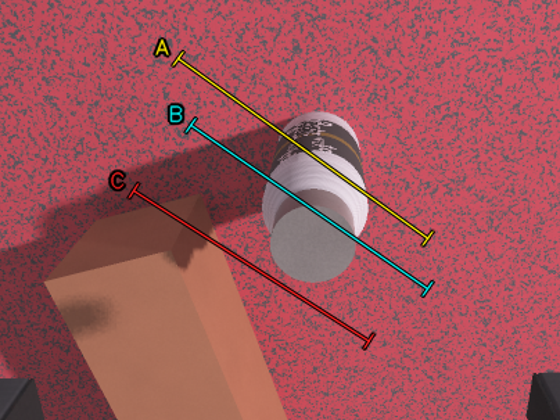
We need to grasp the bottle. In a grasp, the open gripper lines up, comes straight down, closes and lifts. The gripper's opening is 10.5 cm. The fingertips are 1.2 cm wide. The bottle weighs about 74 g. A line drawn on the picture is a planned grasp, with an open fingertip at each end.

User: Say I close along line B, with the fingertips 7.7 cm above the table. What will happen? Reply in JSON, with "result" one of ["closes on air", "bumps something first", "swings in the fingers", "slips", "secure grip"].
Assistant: {"result": "secure grip"}
